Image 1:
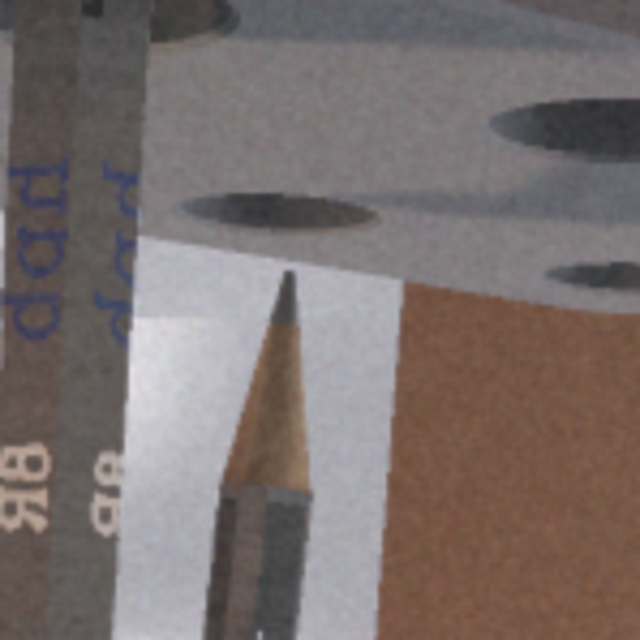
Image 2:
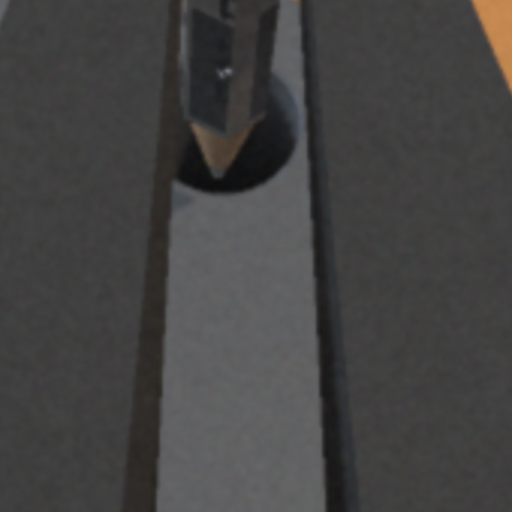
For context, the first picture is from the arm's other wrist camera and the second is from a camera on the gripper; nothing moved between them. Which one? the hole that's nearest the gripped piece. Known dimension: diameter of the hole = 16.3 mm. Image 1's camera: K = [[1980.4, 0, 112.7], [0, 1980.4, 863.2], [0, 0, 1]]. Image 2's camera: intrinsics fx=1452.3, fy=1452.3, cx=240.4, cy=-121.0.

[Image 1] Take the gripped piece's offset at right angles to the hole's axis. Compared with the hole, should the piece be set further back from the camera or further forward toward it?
Further back
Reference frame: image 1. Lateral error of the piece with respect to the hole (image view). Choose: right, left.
Right
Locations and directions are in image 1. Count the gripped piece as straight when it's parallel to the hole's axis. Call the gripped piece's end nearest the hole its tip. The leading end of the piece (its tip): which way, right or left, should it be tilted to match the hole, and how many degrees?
Left, 2°
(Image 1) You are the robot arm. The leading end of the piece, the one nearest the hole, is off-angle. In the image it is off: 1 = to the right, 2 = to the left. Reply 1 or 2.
1
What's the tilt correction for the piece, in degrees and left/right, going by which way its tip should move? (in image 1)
2° left
